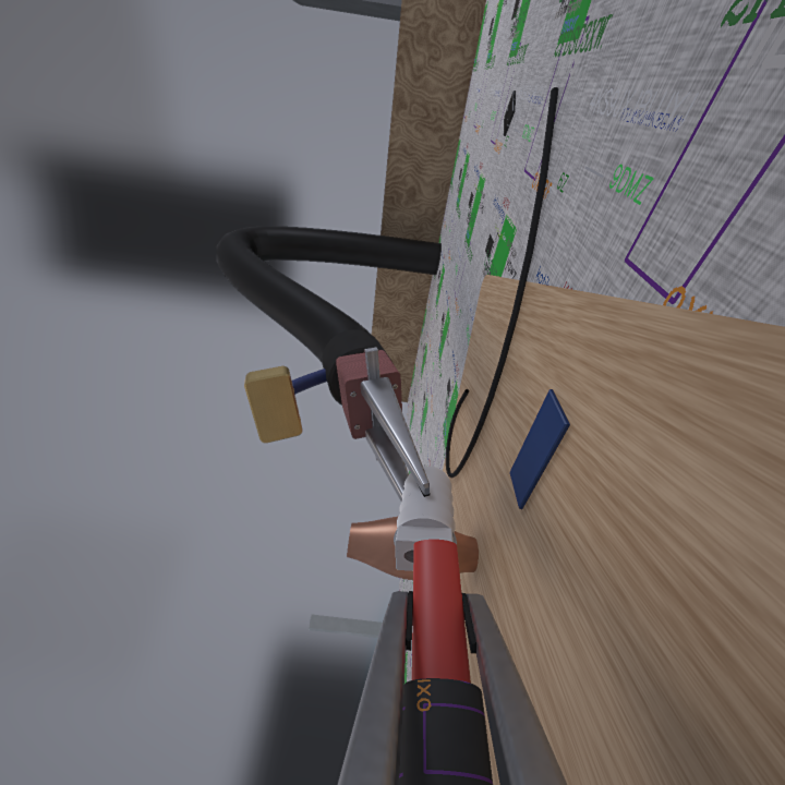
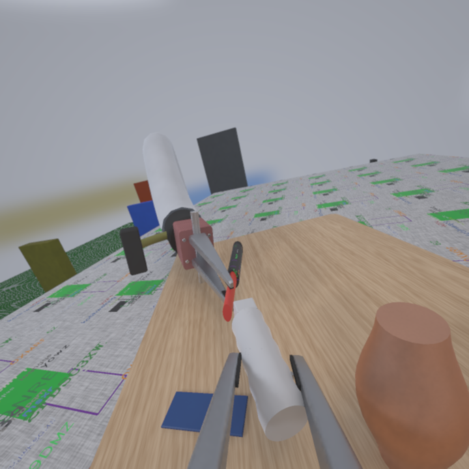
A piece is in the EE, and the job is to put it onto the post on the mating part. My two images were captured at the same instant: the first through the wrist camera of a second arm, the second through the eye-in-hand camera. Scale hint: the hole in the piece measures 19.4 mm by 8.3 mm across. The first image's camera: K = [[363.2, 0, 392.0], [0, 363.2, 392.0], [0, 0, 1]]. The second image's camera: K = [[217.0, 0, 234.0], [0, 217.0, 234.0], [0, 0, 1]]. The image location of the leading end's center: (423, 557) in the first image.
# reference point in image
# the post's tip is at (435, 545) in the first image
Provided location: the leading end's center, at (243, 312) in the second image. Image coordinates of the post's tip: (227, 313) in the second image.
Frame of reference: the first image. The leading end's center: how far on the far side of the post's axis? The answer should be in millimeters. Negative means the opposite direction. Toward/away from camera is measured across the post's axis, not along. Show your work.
The first image: leading end at (423, 557), post at (435, 545)
The second image: leading end at (243, 312), post at (227, 313)
Let g be the gap along the axis, d the offset away from the first image's camera, and s the offset to the right in the first image
s ≈ -5.3 mm
In the first image it looks -5.2 mm out along the axis: 0.8 g - 0.6 d - 0.01 s = -5.2
In the second image it looks 13.3 mm across the axis (right is positive): 0.98 d + 0.18 s = 13.3
Solving: g = 4.3 mm, d = 14.5 mm
So: 14.5

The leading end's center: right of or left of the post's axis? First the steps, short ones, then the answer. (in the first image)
Leading end at (423, 557), post at (435, 545)
Gap along the axis ≈ 4.2 mm
Pushed straight on, it lands at (424, 565)
Its miss has a component of 11.8 px left
Scale that way ≈ 2.21 px/mm
Offset = 11.8 / 2.21 = 5.3 mm
So: left

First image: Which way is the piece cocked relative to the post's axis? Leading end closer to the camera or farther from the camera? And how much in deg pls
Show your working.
Leading end at (423, 557)
50 mm back along its center line: (426, 504)
If it were straight, that would be at (423, 481)
The difference has a component of 19.3 px farther from the camera
At about 1.2 px/mm, that's 19.3 / 1.2 = 16.1 mm
Its back end leans asin(16.1 / 50) = 19° that way, so its leading end points closer to the camera
So: closer, 19°

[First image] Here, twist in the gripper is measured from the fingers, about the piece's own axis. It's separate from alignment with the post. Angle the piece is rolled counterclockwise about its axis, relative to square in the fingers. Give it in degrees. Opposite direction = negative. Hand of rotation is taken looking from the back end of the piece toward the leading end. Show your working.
Across its leading end, its midline runs from (395, 555) to (453, 558)
Square in the fingers, that would run from (395, 555) to (453, 559)
So it's rolled about 0°
So: 0

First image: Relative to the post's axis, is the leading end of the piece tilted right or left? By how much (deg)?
left, 2°

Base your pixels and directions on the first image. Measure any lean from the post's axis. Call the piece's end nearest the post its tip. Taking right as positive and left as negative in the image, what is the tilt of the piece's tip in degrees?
-2°
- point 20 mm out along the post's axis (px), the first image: (433, 509)
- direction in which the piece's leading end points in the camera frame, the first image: [-0.12, 0.20, -0.97]
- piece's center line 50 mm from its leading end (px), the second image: (265, 368)
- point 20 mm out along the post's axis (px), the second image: (224, 331)
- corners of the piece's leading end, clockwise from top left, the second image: (233, 301), (252, 297), (253, 322), (234, 326)
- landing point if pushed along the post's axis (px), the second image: (243, 308)
